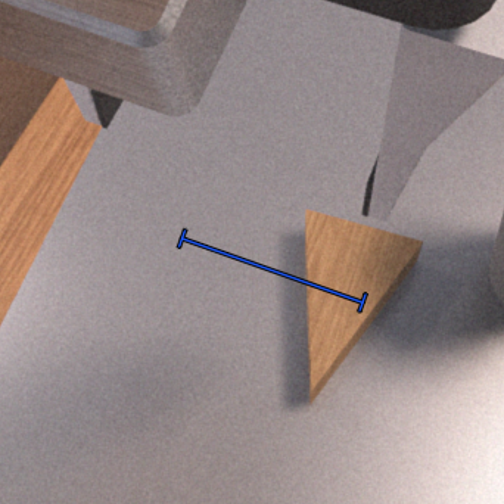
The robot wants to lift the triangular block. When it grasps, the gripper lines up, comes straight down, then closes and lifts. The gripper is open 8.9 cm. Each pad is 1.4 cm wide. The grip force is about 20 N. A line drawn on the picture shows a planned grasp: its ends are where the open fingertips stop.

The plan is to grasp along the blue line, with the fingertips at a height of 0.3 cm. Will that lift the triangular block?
No
